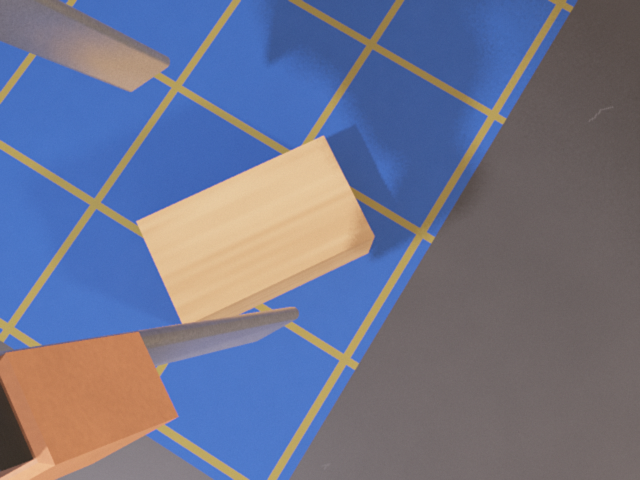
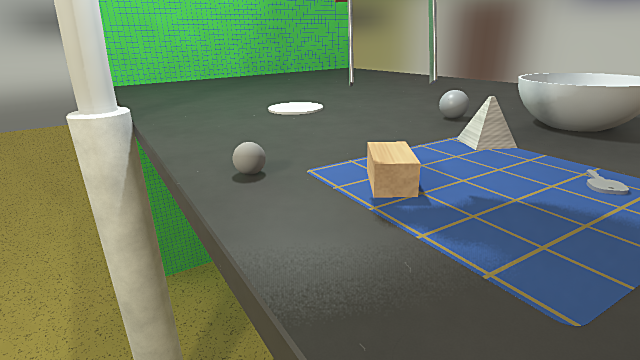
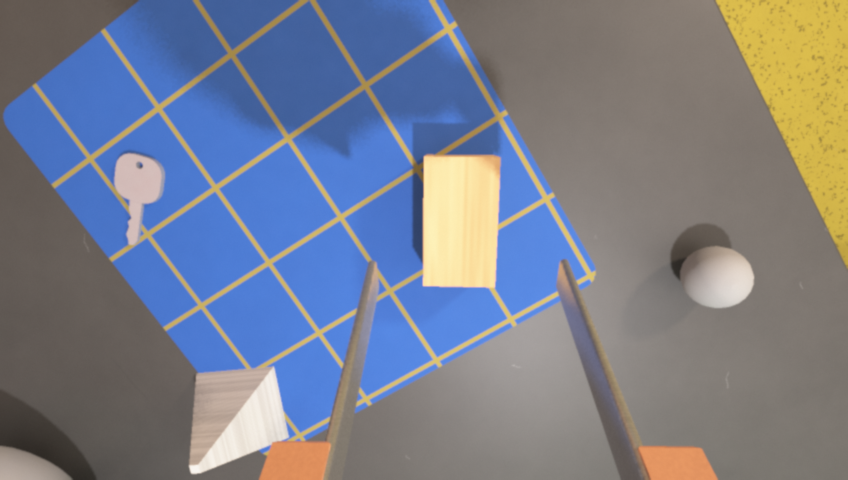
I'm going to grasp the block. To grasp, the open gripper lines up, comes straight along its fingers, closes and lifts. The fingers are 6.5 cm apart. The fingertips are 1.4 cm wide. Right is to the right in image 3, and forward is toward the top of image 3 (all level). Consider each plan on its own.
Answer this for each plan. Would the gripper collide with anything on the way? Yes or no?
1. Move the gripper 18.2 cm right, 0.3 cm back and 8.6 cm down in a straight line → Yes
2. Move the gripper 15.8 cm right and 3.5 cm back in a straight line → No
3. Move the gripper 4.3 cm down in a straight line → No
